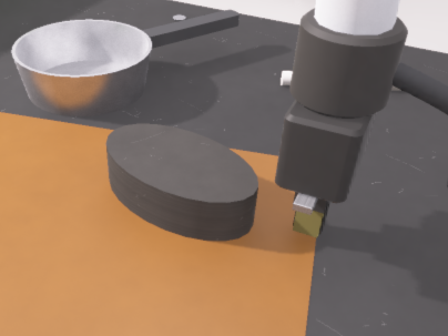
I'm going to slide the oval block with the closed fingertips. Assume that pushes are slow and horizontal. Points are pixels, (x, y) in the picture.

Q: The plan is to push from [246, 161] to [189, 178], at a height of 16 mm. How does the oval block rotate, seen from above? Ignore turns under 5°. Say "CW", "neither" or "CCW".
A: neither
